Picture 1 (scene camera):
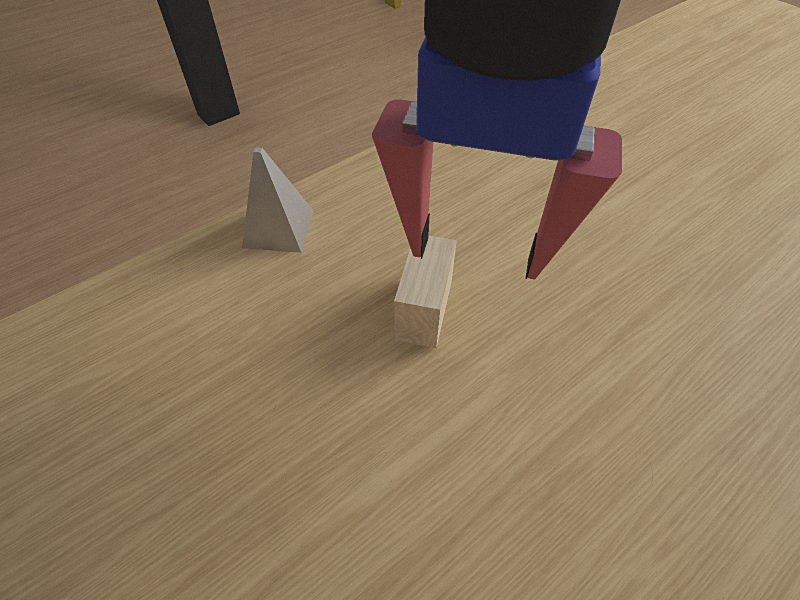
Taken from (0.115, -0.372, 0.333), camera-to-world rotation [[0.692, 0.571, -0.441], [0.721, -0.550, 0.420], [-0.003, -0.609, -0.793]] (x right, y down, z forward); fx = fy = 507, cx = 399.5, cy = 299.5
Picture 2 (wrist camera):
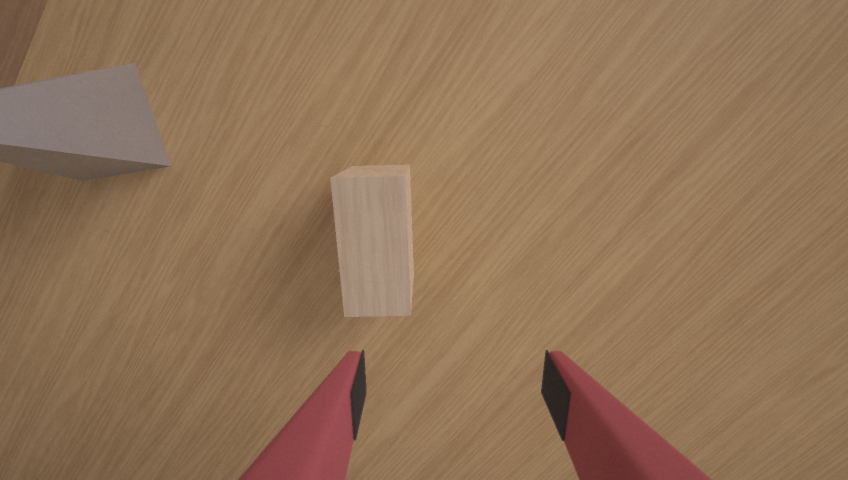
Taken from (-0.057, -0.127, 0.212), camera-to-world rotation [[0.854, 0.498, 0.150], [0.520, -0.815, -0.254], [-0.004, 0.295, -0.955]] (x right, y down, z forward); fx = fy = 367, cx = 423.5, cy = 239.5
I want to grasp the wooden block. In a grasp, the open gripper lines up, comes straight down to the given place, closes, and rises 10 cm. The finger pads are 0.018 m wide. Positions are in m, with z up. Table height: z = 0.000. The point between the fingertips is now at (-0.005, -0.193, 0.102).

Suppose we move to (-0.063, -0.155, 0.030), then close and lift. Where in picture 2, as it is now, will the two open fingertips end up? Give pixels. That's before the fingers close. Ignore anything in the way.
(320, 170) and (449, 170)

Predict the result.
It's held firmly, and lifts cleanly.

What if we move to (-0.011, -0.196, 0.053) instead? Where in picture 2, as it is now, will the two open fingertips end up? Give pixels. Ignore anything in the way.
(366, 304) and (497, 304)

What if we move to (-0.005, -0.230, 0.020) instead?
(357, 329) and (463, 329)
